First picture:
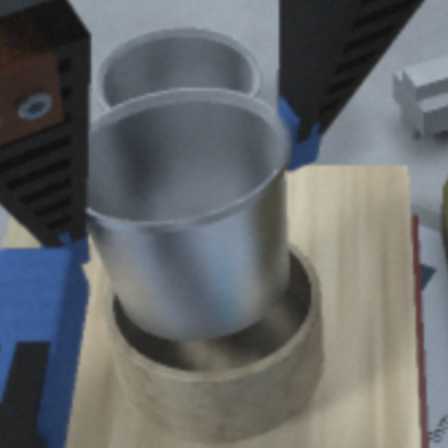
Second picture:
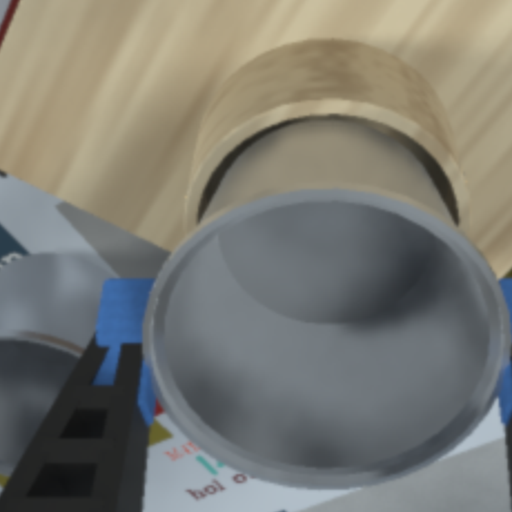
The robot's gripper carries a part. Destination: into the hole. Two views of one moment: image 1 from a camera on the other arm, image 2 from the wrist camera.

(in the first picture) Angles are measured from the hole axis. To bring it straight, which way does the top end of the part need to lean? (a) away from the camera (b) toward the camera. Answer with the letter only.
b
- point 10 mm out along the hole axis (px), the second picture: (329, 269)
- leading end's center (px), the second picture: (327, 230)
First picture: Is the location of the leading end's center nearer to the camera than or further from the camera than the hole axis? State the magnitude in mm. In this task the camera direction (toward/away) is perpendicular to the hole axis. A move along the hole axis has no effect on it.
2.2 mm further
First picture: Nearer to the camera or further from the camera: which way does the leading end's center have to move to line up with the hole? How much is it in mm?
2.2 mm nearer
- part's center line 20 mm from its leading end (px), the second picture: (326, 293)
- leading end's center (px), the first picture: (205, 282)
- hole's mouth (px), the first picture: (212, 296)
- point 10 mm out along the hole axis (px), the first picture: (208, 265)
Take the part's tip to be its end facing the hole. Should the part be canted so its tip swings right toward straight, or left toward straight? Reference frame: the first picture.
Left
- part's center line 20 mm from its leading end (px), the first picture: (189, 212)
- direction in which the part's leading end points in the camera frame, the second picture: [0.00, -0.56, 0.83]
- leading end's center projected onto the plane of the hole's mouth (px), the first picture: (206, 289)
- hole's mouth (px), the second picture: (328, 233)
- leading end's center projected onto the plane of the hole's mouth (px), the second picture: (326, 221)
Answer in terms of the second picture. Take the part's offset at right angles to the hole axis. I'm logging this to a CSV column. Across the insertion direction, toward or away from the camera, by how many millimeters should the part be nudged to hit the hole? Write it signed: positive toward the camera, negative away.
-2.5
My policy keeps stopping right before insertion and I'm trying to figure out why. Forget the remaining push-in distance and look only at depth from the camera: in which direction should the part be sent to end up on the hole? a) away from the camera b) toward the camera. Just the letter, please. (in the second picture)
a
